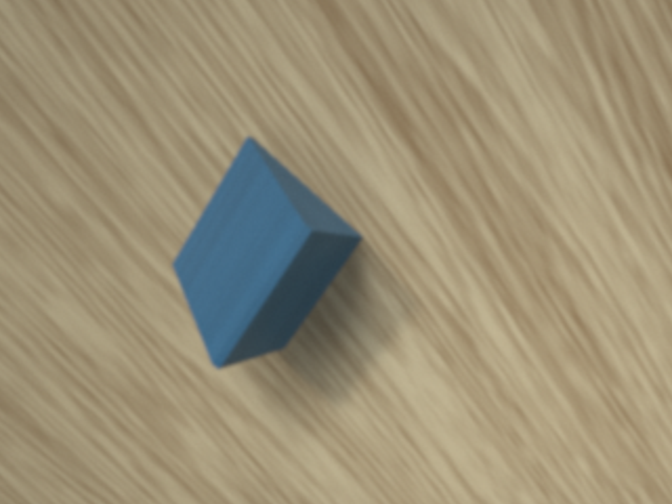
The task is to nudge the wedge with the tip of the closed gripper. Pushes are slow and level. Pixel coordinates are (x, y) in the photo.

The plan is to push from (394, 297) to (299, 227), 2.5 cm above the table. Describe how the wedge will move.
It slides, and turns counterclockwise by about 25° (seen from above).
